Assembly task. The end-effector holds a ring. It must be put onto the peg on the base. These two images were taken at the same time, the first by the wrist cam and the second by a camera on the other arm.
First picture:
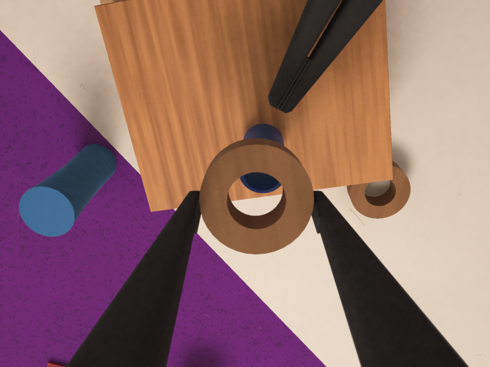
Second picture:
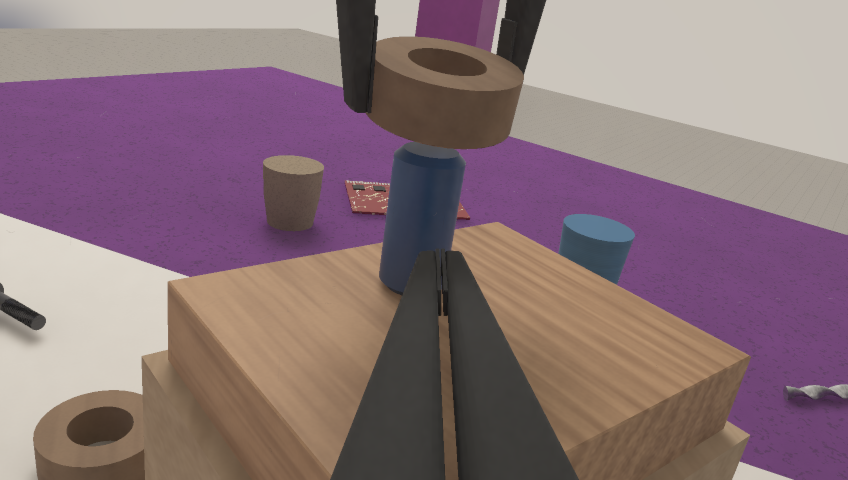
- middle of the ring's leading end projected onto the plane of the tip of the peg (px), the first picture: (255, 181)
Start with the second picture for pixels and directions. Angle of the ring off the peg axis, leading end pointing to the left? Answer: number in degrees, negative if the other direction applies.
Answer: +2
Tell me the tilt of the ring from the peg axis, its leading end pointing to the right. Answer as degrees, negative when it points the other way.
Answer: -2
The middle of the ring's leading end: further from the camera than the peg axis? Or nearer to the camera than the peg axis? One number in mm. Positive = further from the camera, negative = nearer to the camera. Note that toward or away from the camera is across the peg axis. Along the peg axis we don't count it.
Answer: +4
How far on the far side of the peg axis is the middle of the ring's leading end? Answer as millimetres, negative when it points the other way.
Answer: +4
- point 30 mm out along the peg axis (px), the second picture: (451, 10)
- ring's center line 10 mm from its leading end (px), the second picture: (445, 74)
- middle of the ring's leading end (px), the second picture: (436, 116)
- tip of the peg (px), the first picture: (262, 173)
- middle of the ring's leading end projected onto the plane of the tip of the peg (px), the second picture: (432, 145)
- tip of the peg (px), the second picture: (431, 149)
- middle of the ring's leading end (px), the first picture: (255, 189)
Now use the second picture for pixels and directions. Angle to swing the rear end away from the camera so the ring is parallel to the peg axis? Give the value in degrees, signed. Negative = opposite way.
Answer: +9
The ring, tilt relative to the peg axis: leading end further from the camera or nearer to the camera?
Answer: further
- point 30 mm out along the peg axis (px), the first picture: (261, 213)
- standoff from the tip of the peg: 7 mm
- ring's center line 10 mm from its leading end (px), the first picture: (256, 198)
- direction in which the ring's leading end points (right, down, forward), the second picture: [-0.17, 0.84, 0.52]
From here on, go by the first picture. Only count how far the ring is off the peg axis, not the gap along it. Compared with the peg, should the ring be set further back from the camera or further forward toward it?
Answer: Further forward
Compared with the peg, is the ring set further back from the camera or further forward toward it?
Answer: Further back
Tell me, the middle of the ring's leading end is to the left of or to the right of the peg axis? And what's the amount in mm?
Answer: left, 2 mm
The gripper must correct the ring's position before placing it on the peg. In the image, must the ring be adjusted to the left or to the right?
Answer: To the right
